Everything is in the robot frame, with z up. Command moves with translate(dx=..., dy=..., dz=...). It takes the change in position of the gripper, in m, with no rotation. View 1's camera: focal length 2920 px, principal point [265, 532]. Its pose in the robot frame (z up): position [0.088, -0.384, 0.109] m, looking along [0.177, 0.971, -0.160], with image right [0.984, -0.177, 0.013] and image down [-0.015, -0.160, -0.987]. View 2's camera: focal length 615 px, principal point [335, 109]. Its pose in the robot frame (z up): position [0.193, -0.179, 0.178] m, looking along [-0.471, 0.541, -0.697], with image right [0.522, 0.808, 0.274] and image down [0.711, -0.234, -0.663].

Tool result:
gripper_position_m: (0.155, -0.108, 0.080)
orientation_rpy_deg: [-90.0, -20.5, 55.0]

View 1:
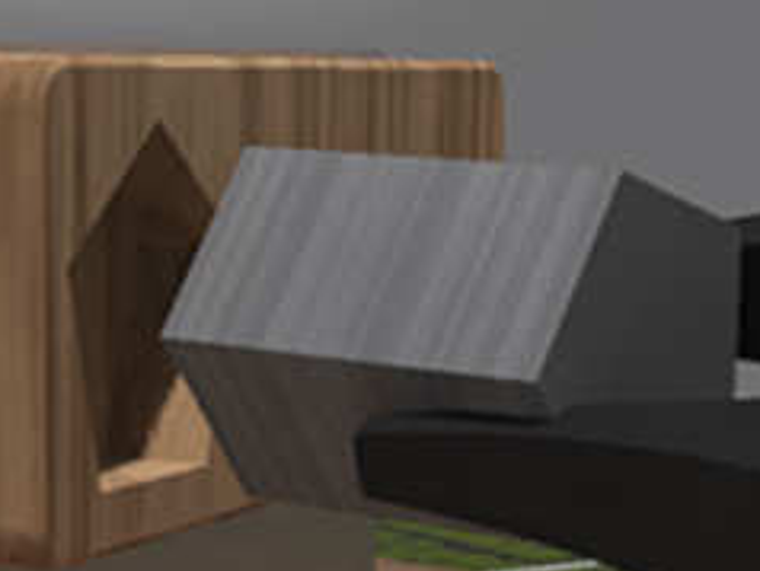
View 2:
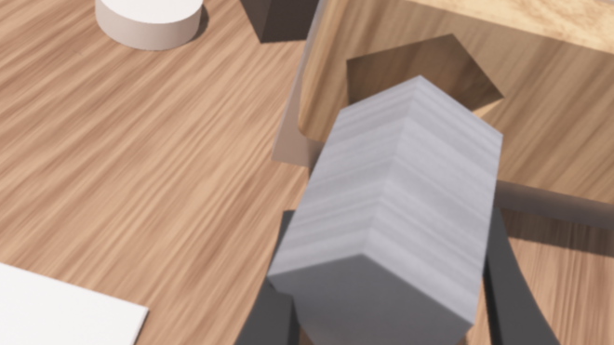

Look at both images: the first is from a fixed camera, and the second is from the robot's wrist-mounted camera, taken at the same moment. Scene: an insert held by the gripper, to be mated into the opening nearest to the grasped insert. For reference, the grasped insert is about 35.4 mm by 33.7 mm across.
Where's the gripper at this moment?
(0.155, -0.108, 0.080)
